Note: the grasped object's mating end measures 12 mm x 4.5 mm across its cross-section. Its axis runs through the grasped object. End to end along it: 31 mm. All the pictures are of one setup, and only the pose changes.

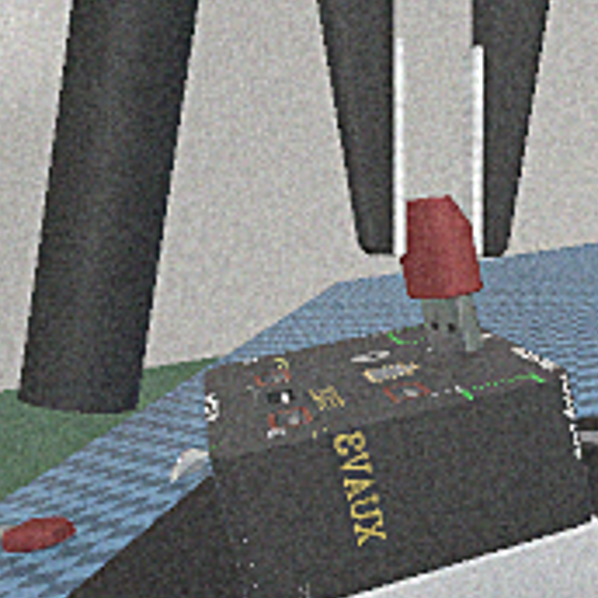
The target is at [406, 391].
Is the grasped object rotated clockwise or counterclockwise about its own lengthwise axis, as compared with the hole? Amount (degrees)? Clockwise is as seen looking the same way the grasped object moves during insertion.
Counterclockwise, 26.3 deg

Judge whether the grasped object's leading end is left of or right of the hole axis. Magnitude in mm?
Right, 11.4 mm

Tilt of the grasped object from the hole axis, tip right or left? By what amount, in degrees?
0.0 deg

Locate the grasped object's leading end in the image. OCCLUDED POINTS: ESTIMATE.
[457, 350]

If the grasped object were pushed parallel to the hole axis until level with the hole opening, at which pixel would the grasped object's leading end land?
[462, 378]

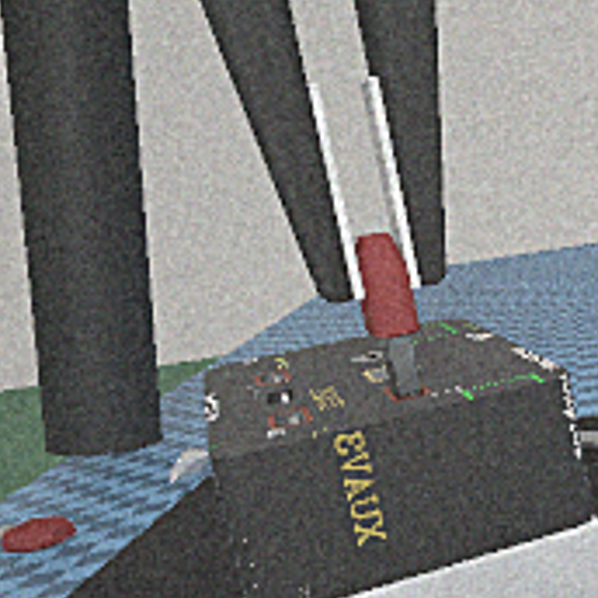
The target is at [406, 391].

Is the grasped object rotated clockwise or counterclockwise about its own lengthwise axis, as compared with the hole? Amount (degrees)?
0.0 deg

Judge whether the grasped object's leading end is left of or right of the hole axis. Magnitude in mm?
0.0 mm

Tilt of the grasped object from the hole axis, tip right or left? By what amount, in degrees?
0.0 deg

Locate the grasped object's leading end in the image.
[405, 388]

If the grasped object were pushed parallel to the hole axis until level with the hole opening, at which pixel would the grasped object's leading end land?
[406, 391]

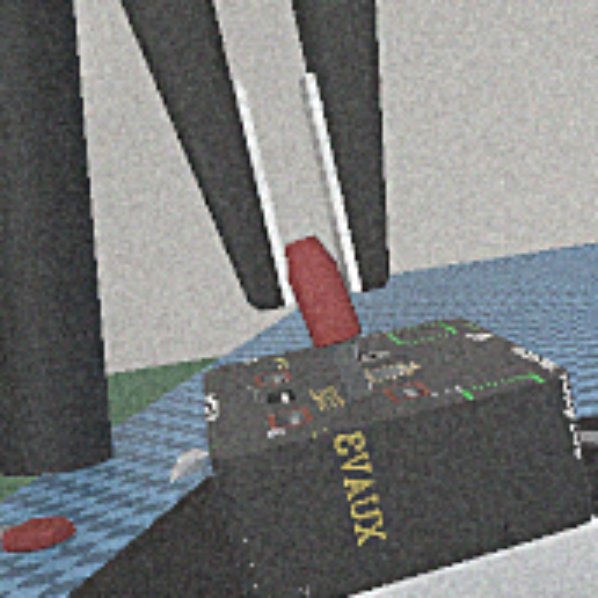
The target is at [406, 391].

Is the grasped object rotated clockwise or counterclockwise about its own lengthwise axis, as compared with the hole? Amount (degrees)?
Clockwise, 6.4 deg

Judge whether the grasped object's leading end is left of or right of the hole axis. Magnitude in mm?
Left, 8.4 mm

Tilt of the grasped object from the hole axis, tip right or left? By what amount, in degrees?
Right, 8.5 deg

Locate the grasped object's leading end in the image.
[361, 393]

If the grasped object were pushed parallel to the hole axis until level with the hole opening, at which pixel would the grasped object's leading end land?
[364, 405]

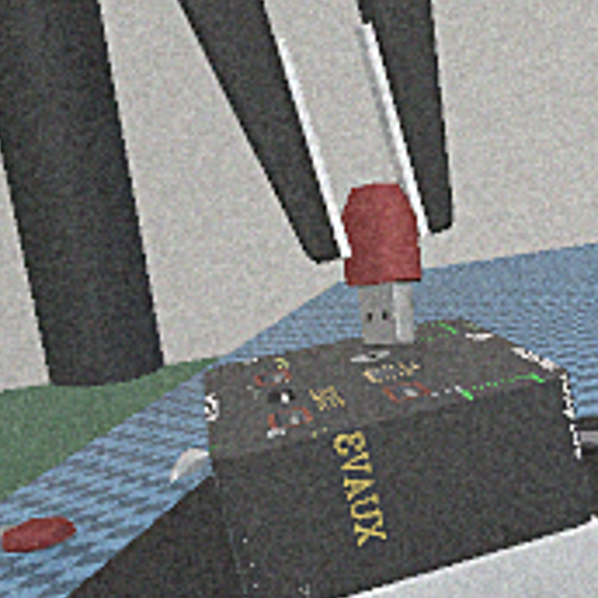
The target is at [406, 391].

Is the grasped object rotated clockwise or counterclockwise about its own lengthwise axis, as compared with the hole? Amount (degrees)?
Counterclockwise, 26.2 deg

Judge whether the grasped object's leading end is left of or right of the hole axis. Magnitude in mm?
Left, 1.2 mm

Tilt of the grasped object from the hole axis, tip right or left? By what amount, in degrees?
Left, 6.3 deg

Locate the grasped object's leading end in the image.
[389, 344]

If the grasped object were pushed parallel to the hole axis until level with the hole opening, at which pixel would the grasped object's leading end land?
[400, 393]

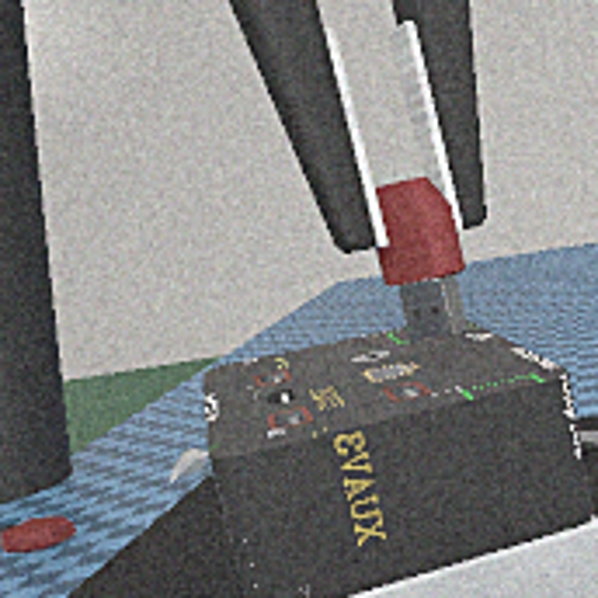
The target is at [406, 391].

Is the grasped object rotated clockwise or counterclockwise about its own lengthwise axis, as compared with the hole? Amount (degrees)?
Counterclockwise, 36.4 deg

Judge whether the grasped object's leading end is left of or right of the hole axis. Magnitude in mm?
Right, 8.6 mm

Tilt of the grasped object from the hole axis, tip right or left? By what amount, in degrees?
Right, 2.2 deg

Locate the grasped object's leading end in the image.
[440, 337]

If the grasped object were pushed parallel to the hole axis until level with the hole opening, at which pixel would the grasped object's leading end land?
[449, 385]

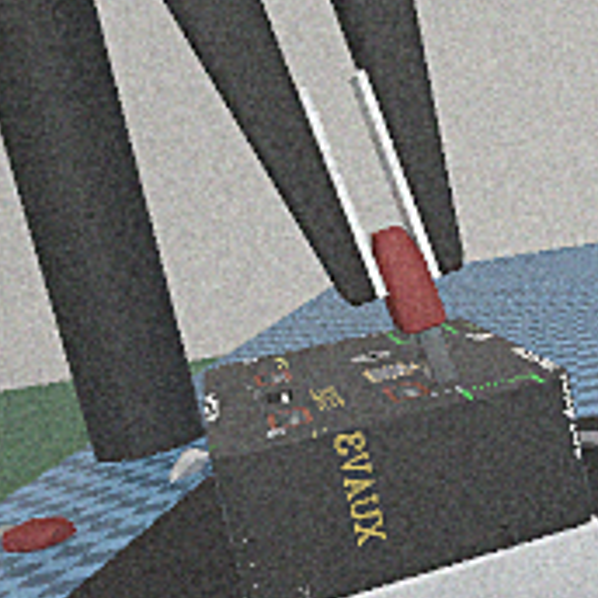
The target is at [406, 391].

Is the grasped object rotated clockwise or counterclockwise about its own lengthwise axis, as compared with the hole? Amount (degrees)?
0.0 deg

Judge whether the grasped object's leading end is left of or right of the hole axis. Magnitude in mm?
Right, 7.4 mm

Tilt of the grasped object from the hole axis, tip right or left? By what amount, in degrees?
Right, 8.8 deg

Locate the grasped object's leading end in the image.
[441, 377]

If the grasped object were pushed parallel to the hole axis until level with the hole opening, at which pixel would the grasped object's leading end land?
[443, 385]
